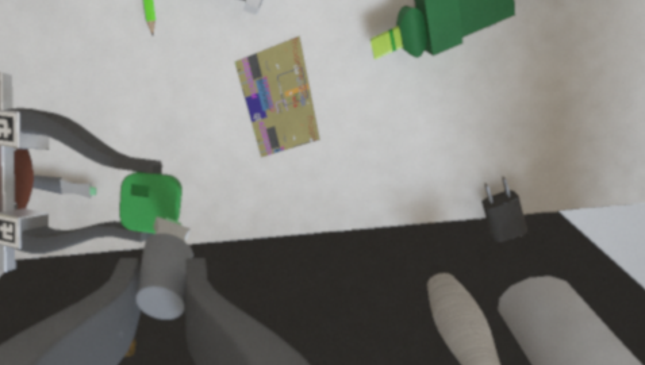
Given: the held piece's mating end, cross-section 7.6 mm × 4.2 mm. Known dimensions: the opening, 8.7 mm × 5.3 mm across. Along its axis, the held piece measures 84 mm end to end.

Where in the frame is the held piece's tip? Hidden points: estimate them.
(172, 224)
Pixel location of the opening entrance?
(139, 190)
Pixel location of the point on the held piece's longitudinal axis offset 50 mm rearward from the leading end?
(166, 261)
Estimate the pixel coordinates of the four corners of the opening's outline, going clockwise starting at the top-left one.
(131, 183), (149, 186), (148, 197), (130, 195)
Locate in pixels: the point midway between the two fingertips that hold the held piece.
(163, 282)
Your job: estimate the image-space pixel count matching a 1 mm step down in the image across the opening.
2.2
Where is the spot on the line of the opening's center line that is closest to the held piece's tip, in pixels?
(139, 190)
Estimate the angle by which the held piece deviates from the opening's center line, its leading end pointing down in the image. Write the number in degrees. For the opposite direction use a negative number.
-6
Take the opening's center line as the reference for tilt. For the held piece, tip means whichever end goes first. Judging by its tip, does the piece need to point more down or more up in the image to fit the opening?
down
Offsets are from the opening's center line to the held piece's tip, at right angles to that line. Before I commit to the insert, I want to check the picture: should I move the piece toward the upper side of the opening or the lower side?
Move it toward the upper side in the picture.
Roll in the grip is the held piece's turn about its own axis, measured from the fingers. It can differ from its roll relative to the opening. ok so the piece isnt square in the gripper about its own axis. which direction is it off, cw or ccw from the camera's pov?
cw
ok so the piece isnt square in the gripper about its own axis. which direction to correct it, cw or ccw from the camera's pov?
ccw
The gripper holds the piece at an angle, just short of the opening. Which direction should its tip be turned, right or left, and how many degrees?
Right, 5 degrees
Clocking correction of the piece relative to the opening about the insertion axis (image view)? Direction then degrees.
CCW 13 deg
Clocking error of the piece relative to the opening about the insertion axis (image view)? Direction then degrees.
CW 13 deg
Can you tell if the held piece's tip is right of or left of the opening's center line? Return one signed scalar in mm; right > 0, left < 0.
15.4
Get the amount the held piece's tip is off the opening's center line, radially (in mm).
21.7 mm
